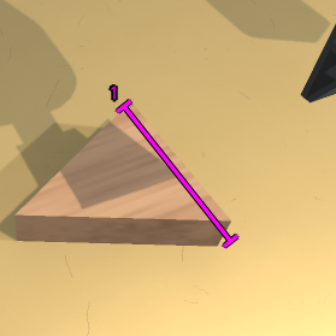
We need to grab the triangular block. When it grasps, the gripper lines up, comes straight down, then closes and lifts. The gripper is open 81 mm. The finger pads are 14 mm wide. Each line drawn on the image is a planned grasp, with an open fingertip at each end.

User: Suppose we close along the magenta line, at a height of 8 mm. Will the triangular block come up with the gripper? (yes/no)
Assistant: yes
